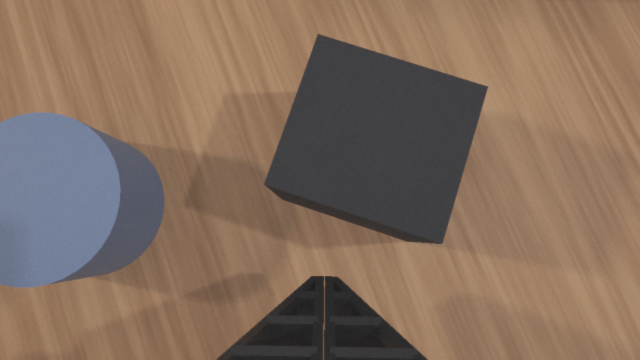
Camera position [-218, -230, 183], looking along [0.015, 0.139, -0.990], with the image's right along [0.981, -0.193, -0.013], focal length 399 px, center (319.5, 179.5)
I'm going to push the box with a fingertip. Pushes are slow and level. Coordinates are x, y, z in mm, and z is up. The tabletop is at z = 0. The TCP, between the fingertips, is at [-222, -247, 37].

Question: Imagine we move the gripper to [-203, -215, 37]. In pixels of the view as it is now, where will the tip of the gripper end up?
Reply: [356, 189]

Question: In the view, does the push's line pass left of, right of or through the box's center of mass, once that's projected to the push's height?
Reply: Through it

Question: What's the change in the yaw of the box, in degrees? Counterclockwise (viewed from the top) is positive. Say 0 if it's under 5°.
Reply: 0
